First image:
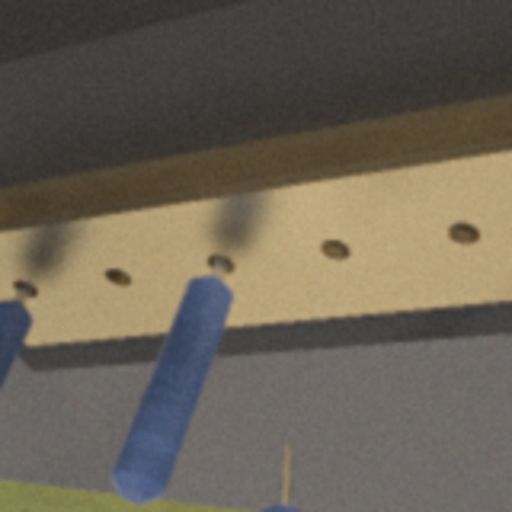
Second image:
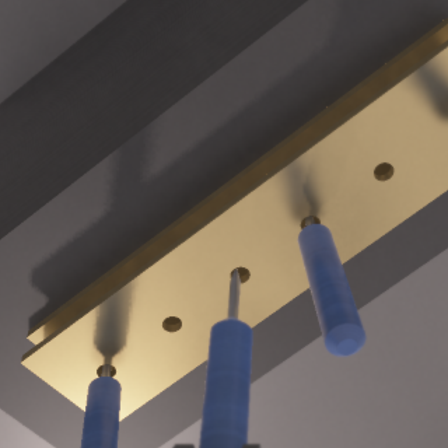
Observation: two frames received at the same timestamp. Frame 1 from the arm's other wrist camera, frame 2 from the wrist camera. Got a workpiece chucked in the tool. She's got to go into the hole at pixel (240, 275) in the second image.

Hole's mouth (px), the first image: [335, 249]
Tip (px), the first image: [288, 444]
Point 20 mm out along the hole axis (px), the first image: [304, 357]
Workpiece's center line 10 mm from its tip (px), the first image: [284, 496]
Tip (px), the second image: [236, 269]
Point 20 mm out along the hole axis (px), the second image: [248, 331]
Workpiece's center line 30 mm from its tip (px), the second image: [225, 409]
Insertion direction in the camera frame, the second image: [-0.14, -0.43, 0.89]
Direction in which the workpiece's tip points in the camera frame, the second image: [0.00, -0.65, 0.76]
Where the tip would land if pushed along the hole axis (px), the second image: [227, 206]
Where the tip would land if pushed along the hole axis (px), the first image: [323, 320]
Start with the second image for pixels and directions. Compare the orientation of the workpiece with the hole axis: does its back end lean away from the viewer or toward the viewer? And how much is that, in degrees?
Away, 14 degrees
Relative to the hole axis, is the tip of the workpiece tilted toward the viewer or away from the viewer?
Toward
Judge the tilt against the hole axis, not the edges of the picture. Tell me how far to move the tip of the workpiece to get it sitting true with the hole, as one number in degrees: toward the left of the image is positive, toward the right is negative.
9°
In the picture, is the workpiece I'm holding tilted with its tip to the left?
No
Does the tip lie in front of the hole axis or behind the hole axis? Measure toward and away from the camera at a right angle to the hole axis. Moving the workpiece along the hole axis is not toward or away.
In front
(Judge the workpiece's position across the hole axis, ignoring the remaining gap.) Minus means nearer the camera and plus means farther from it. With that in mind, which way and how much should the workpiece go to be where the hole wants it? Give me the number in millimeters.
+19 mm
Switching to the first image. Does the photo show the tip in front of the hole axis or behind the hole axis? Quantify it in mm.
Behind, 19 mm
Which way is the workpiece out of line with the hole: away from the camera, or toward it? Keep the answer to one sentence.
It is out of line away from the camera.
